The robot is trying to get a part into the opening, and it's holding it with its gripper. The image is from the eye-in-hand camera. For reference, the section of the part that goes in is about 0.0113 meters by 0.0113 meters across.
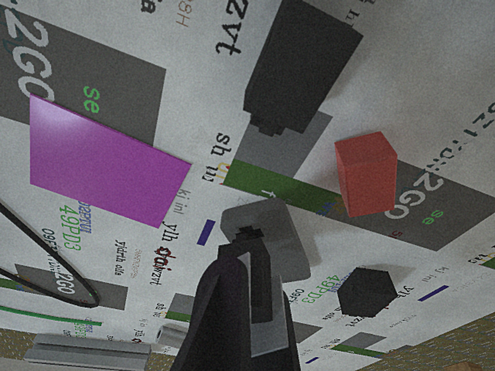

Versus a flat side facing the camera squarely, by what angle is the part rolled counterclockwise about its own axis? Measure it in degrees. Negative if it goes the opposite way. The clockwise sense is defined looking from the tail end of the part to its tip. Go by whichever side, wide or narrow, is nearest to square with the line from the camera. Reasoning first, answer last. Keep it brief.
Across its tip, its midline runs from [234, 242] to [256, 238]
Square to the camera, that would run from [233, 239] to [256, 240]
So it's rolled about 20° counterclockwise
So: 20
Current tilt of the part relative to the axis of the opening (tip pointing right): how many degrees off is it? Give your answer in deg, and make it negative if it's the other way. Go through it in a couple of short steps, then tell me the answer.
Tip at [245, 240]
10 mm back along its center line: [244, 259]
If it were straight, that would be at [244, 258]
The difference has a component of 0.4 px right
At about 2.24 px/mm, that's 0.4 / 2.24 = 0.2 mm
Its tail end leans asin(0.2 / 10) = 1° that way, so its tip points left
So: -1
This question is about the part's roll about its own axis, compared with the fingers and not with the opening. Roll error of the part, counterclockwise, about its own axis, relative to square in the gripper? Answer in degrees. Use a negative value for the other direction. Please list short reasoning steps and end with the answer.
Across its tip, its midline runs from [234, 242] to [256, 238]
Square in the fingers, that would run from [236, 244] to [254, 236]
So it's rolled about 21° clockwise
So: -21
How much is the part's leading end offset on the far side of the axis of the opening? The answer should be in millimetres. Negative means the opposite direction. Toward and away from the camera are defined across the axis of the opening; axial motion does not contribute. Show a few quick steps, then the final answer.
Tip at [245, 240], opening at [249, 235]
Gap along the axis ≈ 2.5 mm
Pushed straight in, it lands at [245, 236]
Its miss has a component of 1.1 px away from the camera
Scale that way ≈ 1.32 px/mm
Offset = 1.1 / 1.32 = 0.8 mm
So: 0.8
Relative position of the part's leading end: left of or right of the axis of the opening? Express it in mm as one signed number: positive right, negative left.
-2.0
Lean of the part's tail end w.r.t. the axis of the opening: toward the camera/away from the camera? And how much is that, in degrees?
away, 2°
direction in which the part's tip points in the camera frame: [0.02, -0.68, 0.73]
